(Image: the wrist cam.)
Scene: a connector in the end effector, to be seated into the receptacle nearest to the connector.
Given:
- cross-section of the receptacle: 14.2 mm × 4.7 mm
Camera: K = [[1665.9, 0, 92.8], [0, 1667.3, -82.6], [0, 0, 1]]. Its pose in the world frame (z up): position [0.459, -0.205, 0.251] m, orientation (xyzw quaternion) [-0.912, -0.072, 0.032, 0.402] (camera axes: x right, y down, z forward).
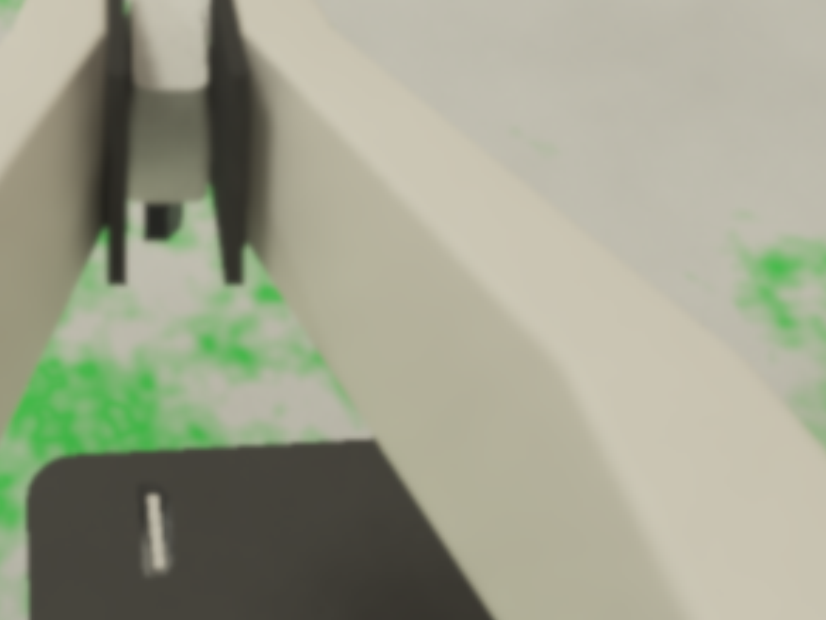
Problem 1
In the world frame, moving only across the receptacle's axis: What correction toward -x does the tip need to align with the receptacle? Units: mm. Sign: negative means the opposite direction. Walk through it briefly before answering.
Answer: Move to the right ≈ 1.4 mm, along [1.00, 0.09, 0.00]
Move away from the viewer ≈ -1.1 mm, along [-0.09, 1.00, 0.00]
x: 1.4 × 1.0 + -1.1 × -0.09 = 1.5 mm
Final answer: -1.5

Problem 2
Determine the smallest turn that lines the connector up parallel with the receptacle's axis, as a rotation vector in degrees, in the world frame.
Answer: [0, 0, 0]

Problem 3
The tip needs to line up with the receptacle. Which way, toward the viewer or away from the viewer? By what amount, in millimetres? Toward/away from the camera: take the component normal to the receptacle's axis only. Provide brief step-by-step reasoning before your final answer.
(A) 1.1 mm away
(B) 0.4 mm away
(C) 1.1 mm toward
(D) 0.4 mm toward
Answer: Tip at (161, 193), receptacle at (156, 527)
Gap along the axis ≈ 76.0 mm
Pushed straight in, it lands at (147, 520)
Its miss has a component of 7.3 px away from the viewer
Scale that way ≈ 6.47 px/mm
Offset = 7.3 / 6.47 = 1.1 mm
Final answer: C

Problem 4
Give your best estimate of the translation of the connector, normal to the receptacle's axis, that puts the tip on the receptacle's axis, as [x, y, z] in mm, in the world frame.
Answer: [1.5, -1.0, 0.0]

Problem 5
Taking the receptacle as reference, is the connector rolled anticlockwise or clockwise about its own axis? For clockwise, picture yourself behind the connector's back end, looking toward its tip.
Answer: Clockwise
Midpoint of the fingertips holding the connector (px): (165, 61)
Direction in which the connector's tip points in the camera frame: [0.00, 0.74, 0.68]
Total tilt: 0 degrees
